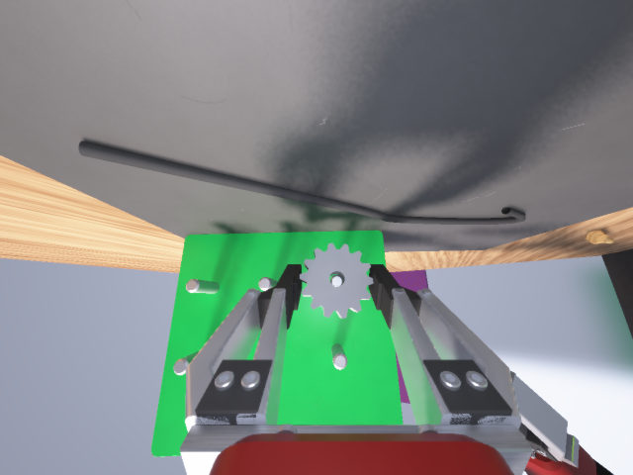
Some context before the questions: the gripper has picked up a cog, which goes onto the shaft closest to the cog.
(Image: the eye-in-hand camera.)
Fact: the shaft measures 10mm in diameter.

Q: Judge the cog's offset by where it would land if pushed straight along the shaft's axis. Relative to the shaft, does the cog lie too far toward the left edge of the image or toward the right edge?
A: It lies too far toward the left edge.

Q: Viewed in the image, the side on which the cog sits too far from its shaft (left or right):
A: Left
